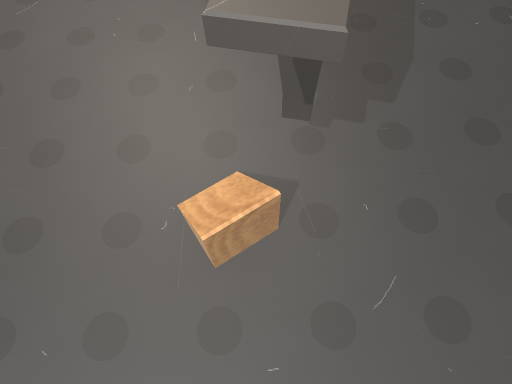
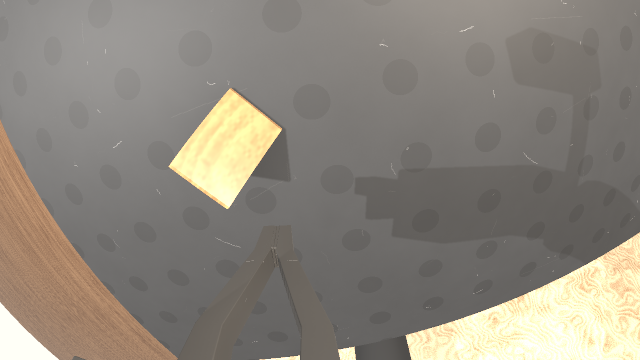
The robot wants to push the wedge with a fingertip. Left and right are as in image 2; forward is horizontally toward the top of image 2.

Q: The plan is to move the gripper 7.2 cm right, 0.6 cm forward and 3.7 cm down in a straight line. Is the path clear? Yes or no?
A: Yes
